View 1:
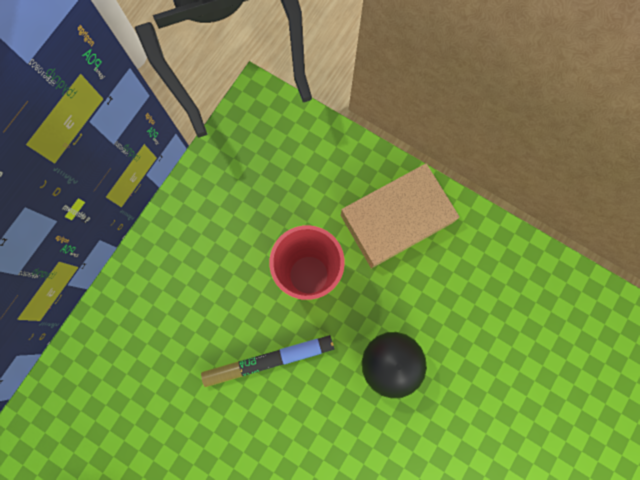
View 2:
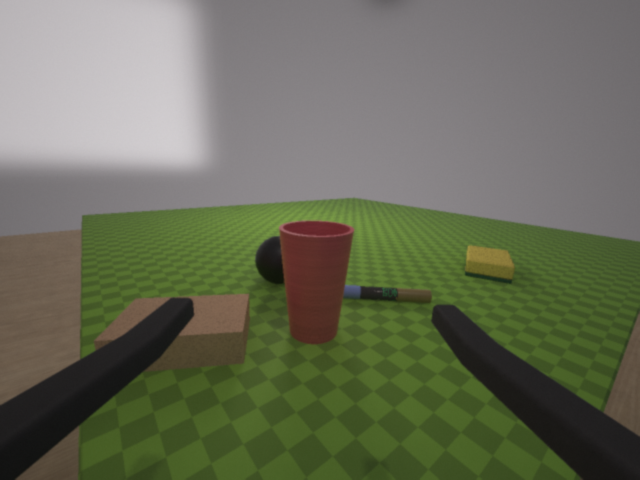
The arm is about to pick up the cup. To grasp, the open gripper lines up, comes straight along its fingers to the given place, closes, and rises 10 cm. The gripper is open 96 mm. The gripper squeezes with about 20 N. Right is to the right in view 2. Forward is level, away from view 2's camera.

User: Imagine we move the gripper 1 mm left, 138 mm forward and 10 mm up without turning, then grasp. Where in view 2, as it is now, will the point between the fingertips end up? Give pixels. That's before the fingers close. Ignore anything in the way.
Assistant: [316, 221]

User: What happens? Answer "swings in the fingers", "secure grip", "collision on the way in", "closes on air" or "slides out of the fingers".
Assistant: closes on air
